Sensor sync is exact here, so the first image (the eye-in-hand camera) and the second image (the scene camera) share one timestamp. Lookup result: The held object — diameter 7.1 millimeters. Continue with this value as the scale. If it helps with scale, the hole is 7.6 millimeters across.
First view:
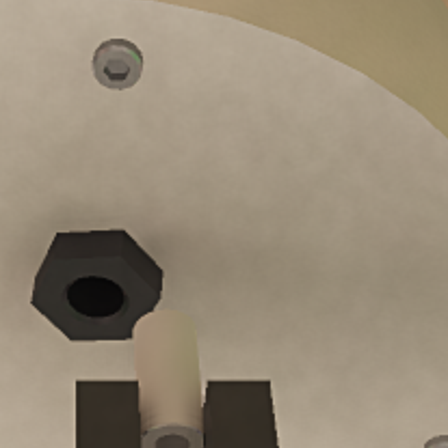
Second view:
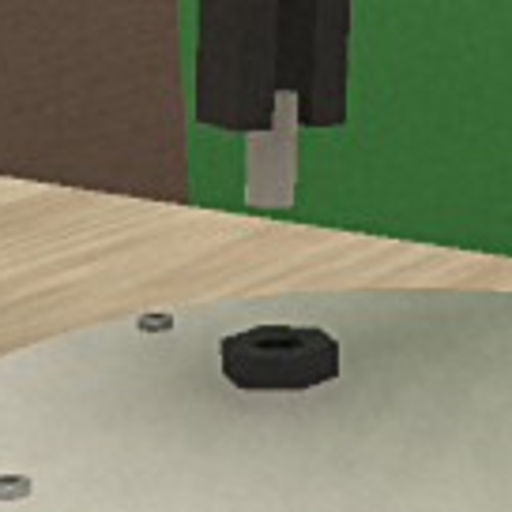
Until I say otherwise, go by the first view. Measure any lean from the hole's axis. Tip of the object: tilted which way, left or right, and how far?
5.8° to the left
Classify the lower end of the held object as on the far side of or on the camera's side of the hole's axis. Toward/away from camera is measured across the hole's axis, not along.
camera's side
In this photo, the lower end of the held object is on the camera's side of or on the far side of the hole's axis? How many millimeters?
12.9 mm to the camera's side
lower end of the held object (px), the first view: (164, 331)
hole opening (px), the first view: (95, 301)
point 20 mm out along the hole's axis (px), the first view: (79, 417)
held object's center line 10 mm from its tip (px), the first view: (168, 398)
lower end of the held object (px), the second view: (269, 203)
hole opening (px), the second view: (279, 340)
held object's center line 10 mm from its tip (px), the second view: (271, 135)
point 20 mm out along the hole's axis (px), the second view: (272, 206)
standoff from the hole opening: 16.6 mm
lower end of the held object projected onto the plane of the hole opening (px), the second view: (274, 310)
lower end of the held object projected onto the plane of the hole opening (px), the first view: (172, 233)
